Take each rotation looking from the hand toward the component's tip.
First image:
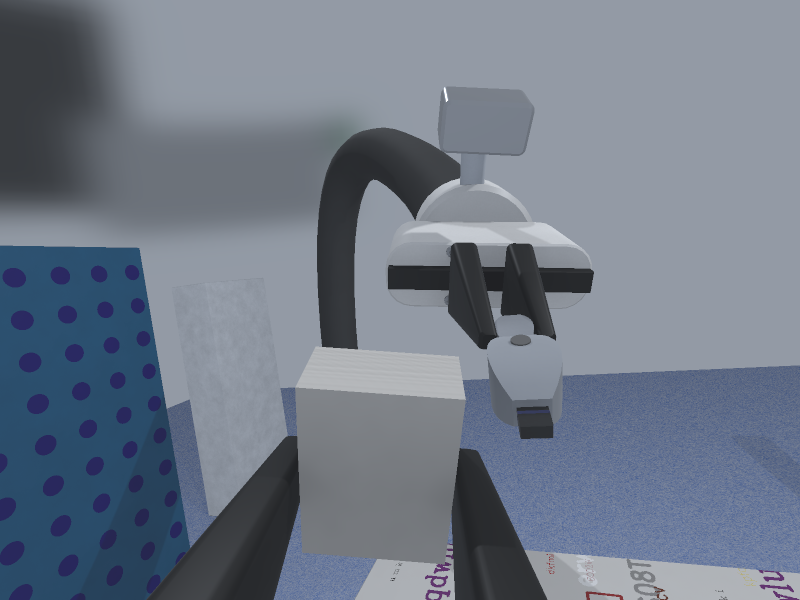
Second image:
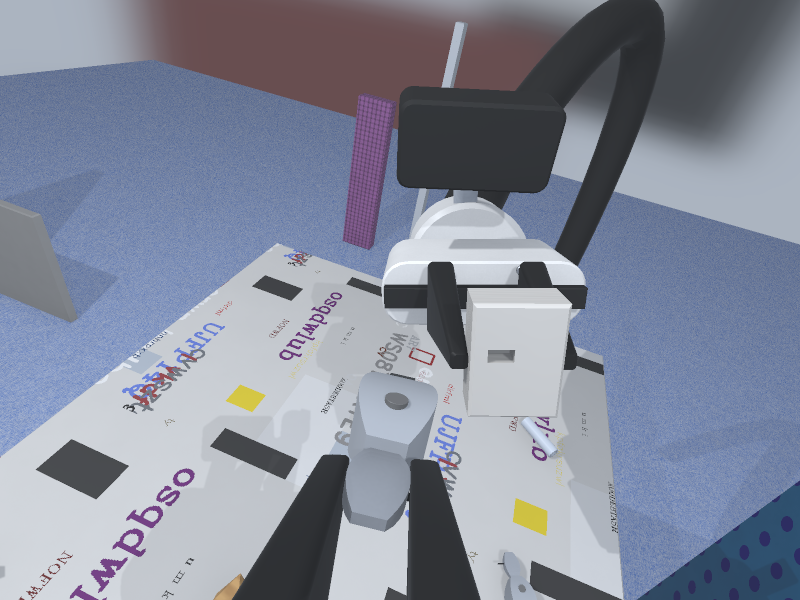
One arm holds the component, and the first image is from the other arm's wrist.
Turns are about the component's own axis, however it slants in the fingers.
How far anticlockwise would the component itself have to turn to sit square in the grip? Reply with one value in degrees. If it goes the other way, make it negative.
9
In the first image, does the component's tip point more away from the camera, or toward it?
toward
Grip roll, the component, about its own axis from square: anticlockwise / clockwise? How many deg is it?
9° clockwise
